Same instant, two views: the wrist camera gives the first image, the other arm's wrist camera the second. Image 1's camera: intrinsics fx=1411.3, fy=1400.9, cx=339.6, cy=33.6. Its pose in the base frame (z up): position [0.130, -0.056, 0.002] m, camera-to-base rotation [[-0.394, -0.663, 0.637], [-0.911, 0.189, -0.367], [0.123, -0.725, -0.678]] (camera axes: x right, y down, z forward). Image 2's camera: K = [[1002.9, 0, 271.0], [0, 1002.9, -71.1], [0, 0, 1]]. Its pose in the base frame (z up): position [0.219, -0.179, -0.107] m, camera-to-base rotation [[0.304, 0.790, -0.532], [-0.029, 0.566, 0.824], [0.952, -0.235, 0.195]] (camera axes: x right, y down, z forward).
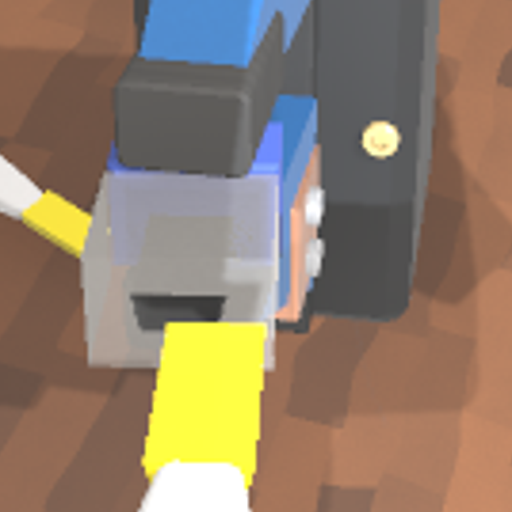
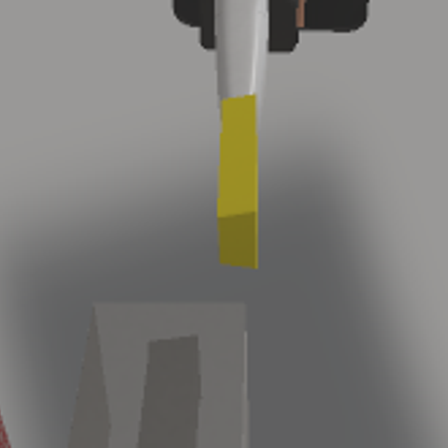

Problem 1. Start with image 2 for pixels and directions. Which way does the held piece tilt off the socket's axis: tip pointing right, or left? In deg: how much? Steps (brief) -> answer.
Tip at (237, 241)
30 mm back along its center line: (241, 44)
If it were straight, that would be at (245, 43)
The difference has a component of 3.6 px left
At about 8.38 px/mm, that's 3.6 / 8.38 = 0.4 mm
Its back end leans asin(0.4 / 30) = 1° that way, so its tip points right
Answer: Right, 1°
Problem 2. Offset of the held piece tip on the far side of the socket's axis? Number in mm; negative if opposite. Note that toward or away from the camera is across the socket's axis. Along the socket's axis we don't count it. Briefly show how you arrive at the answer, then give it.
Image 2: tip at (237, 241), socket at (174, 367)
Image 1: tip at (217, 339), socket at (178, 314)
Let g be the gap along the axis, d the offset away from image 2's camera, and s the offset to the right in image 2
s ≈ 4.9 mm
In image 2 it looks 11.2 mm out along the axis: 0.82 g - 0.57 d + 0.02 s = 11.2
In image 1 it looks 3.5 mm across the axis (right is positive): -0.97 d - 0.23 s = 3.5
Solving: g = 10.2 mm, d = -4.8 mm
Answer: -4.8
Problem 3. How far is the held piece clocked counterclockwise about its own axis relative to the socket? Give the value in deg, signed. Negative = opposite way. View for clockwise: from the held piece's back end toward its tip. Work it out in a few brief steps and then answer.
Across its tip, its midline runs from (218, 241) to (257, 240)
Matched to the socket, that would run from (218, 241) to (257, 240)
So it's rolled about 0°
Answer: 0
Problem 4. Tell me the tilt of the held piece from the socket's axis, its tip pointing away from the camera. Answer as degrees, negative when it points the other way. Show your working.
Tip at (237, 241)
30 mm back along its center line: (241, 44)
If it were straight, that would be at (245, 43)
The difference has a component of 0.4 px away from the camera
At about 6.68 px/mm, that's 0.4 / 6.68 = 0.1 mm
Its back end leans asin(0.1 / 30) = 0° that way
Answer: 0
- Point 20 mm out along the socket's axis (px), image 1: (152, 470)
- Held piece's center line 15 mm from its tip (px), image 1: (201, 470)
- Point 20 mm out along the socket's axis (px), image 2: (190, 196)
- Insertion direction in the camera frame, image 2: [0.00, 0.52, -0.86]
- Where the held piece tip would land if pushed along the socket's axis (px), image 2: (234, 335)
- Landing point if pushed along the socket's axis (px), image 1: (225, 267)
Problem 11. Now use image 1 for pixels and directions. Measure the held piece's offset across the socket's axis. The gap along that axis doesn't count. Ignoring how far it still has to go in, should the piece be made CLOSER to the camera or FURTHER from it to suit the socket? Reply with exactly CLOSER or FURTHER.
FURTHER
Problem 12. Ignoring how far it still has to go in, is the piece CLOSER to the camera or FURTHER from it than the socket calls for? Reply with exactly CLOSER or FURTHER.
CLOSER
